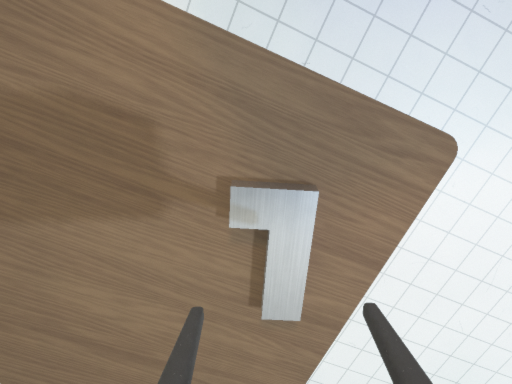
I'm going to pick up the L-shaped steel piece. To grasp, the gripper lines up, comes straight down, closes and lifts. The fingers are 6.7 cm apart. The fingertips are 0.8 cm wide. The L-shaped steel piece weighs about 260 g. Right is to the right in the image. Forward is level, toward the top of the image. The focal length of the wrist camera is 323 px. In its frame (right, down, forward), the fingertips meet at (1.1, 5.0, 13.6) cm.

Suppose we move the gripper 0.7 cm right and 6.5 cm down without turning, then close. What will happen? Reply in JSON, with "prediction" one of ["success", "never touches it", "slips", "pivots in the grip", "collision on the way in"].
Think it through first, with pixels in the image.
Open fingertips: (229, 236) and (339, 234)
Their height above the table: 0.6 cm
Way in: clear.
The fingers overlap it by 0.5 cm from their tips.
Width at the pads: 2.5 cm
Once gripped, the pads press on it head-on.
Weight: about 260 g
Center of mass: (280, 245), 0.9 cm horizontally from the middle of where it's gripped
The pads can hold that.
Answer: {"prediction": "success"}
